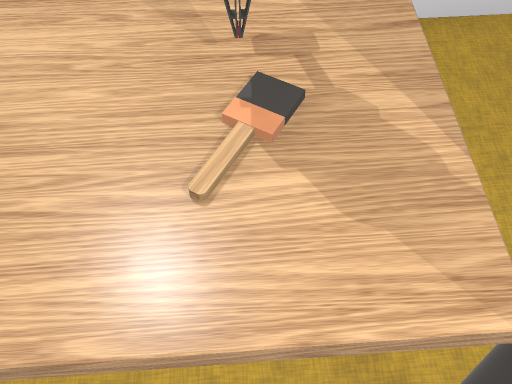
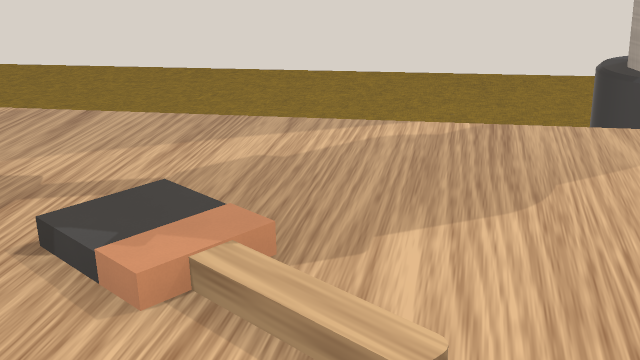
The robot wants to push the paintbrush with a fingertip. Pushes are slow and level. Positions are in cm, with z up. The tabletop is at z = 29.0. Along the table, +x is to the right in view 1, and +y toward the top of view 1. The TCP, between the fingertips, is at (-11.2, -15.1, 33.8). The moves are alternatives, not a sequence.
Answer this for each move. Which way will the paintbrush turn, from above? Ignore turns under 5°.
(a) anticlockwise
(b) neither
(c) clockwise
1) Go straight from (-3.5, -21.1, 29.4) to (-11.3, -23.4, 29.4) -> a
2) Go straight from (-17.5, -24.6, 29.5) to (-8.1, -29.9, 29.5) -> a
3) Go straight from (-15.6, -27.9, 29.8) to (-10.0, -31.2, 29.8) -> a
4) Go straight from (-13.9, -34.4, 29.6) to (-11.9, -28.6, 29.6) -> b
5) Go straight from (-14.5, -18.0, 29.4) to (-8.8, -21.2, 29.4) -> c
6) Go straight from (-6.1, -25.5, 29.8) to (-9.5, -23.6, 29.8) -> b
